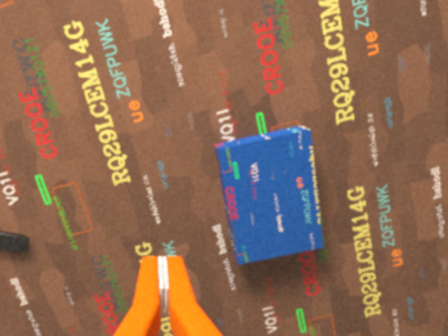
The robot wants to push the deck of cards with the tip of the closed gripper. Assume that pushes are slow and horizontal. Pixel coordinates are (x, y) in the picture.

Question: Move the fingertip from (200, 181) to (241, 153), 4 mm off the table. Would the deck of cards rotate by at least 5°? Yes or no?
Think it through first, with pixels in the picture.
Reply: In the picture, it goes mostly right.
The center of mass is at (269, 196).
The push's line passes above the center of mass.
Pushing right, above the center of mass, turns it clockwise.
Answer: Yes
